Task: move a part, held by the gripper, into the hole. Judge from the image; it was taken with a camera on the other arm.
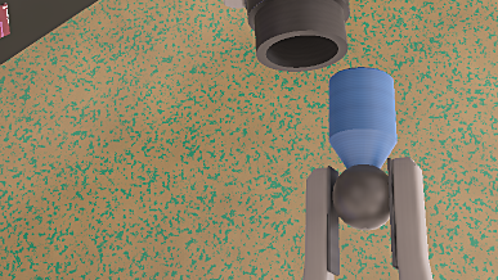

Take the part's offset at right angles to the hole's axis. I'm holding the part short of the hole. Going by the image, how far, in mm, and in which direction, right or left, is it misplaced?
12 mm, right
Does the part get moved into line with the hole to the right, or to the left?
left
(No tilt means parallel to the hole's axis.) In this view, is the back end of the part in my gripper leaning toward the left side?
Yes
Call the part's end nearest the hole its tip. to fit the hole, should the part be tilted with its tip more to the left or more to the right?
left
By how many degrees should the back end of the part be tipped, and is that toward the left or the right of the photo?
6°, toward the right.
